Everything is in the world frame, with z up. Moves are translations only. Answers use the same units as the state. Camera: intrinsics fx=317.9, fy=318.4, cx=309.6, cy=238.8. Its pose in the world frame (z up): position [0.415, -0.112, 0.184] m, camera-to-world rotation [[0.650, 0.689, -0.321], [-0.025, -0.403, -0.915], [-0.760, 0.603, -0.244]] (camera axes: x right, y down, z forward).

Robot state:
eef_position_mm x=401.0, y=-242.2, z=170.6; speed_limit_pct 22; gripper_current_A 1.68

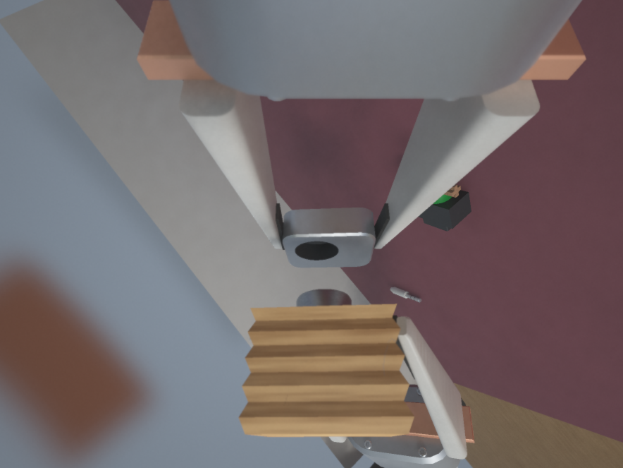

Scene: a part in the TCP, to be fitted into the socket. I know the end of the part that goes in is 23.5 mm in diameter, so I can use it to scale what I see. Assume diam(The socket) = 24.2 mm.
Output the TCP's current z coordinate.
170.6 mm
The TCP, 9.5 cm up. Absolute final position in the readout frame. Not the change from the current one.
x=401.0, y=-242.2, z=265.6
